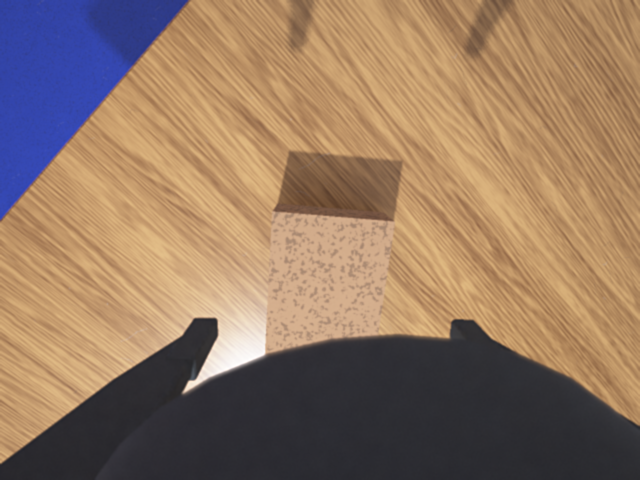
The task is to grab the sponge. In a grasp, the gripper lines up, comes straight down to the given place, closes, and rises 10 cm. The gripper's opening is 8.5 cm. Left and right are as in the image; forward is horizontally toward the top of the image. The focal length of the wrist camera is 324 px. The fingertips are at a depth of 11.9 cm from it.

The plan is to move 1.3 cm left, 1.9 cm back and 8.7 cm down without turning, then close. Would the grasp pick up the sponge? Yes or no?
No
